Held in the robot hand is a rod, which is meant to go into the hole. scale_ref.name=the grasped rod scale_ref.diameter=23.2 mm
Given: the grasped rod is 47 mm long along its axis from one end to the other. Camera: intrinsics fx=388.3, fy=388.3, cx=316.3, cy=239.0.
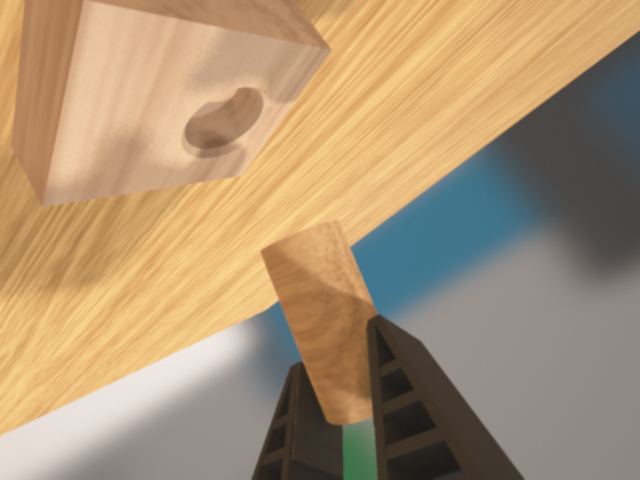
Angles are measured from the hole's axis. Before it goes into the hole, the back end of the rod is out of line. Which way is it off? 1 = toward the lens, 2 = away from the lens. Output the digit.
2
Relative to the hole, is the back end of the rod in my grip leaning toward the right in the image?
No
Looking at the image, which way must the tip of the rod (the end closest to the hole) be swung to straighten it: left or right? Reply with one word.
left
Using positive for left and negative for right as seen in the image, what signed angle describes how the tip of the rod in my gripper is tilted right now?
-10°
